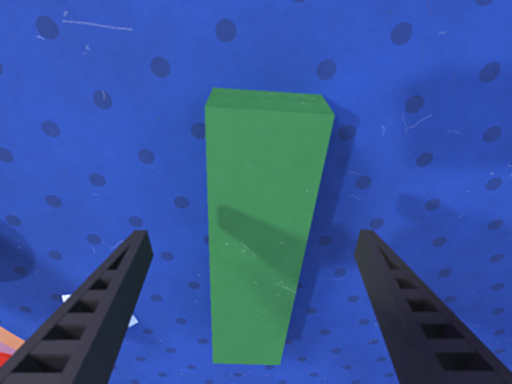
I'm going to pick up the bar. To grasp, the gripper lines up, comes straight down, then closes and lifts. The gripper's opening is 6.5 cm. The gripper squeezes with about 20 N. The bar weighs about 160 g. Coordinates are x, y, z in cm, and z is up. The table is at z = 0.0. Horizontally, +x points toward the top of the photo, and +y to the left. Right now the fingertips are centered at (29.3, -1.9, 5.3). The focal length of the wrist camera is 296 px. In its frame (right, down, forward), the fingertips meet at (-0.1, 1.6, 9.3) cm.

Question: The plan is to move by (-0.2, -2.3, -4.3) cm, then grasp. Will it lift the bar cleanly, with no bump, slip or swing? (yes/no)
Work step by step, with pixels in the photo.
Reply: Open fingertips: (233, 176) and (380, 176)
Their height above the table: 1.0 cm
Way in: a finger hits the bar at (220, 183).
Answer: no

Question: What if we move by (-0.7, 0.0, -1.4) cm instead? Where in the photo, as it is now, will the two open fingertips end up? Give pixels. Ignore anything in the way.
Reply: (165, 231) and (342, 230)
